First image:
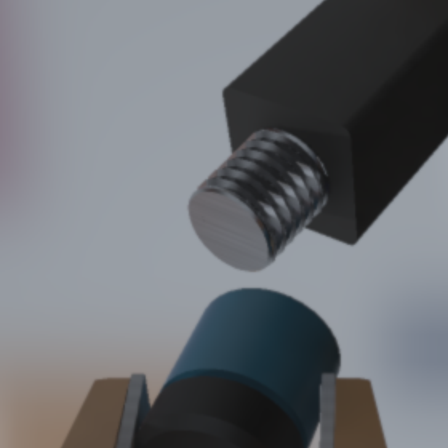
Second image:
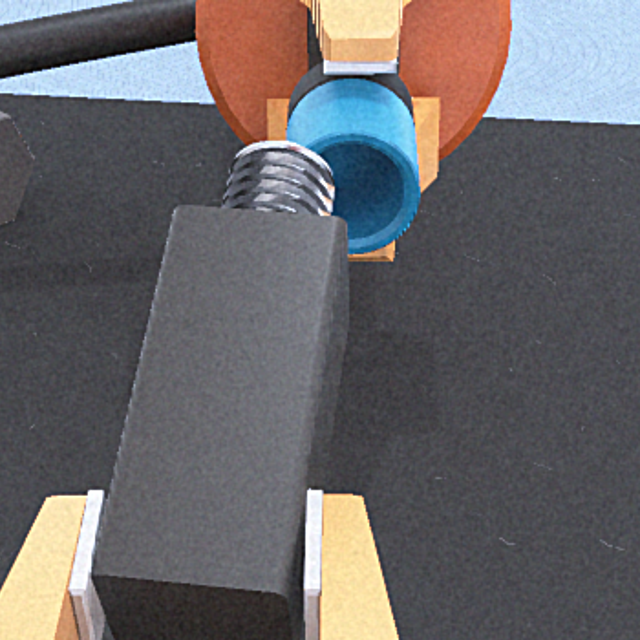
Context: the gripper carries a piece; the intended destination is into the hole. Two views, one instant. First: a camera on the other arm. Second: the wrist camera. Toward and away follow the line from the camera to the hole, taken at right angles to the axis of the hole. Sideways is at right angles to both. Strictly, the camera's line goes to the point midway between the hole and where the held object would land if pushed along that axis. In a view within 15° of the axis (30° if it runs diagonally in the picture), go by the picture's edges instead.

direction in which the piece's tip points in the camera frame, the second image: [0.13, -0.88, 0.46]
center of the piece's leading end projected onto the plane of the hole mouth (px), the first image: (200, 280)
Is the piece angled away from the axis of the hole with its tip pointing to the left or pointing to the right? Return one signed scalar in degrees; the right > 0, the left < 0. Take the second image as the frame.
6
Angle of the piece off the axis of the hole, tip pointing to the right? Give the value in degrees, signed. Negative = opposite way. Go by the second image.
6
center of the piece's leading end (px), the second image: (282, 177)
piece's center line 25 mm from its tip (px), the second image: (256, 313)
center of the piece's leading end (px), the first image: (228, 232)
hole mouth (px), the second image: (351, 196)
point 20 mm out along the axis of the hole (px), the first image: (307, 266)
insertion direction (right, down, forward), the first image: [-0.25, 0.67, -0.70]
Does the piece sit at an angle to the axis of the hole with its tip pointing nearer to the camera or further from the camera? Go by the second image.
nearer
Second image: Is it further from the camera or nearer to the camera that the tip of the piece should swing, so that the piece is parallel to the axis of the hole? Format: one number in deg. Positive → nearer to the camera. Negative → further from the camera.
-18
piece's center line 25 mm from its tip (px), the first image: (318, 140)
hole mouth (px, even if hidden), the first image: (270, 346)
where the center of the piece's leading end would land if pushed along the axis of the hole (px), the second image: (285, 137)
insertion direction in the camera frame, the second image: [0.01, -0.70, 0.71]
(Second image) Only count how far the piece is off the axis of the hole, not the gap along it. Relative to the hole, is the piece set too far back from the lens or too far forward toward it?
Too far forward toward the lens, 9.6 mm.
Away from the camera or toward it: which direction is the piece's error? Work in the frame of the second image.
Toward the camera.
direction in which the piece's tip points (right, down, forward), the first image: [-0.52, 0.67, -0.52]
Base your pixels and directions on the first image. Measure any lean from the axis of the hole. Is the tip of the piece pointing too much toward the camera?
No
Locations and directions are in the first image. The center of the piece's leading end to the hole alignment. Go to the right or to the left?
right
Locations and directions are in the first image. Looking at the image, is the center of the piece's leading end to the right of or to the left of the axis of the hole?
left
